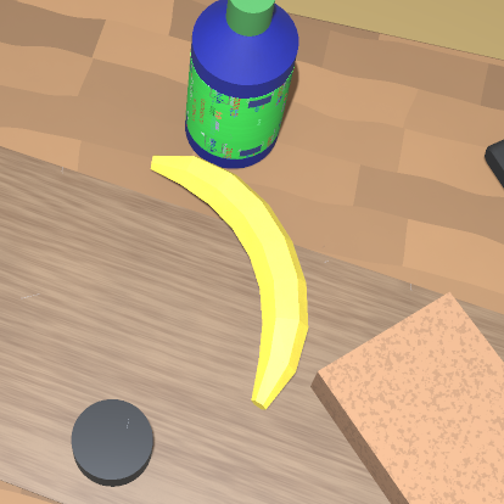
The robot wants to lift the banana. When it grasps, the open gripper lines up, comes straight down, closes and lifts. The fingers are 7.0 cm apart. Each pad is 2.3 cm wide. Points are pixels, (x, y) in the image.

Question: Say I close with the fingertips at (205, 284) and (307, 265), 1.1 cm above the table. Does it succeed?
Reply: Yes.
